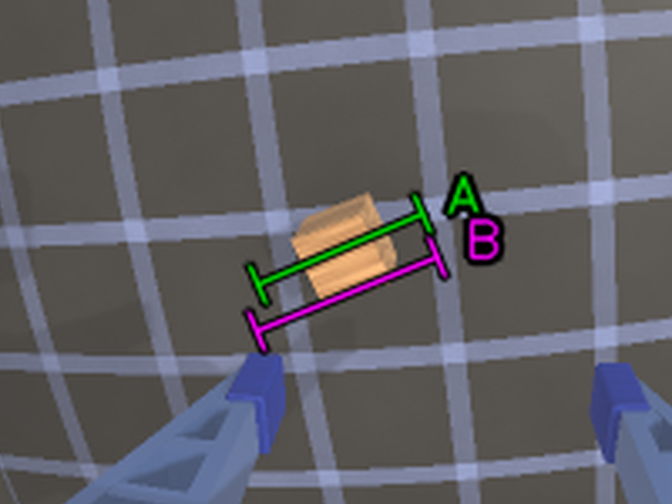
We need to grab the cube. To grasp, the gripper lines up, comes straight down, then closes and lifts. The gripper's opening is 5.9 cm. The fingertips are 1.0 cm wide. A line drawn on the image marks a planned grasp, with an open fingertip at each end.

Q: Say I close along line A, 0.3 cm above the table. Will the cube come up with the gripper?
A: Yes
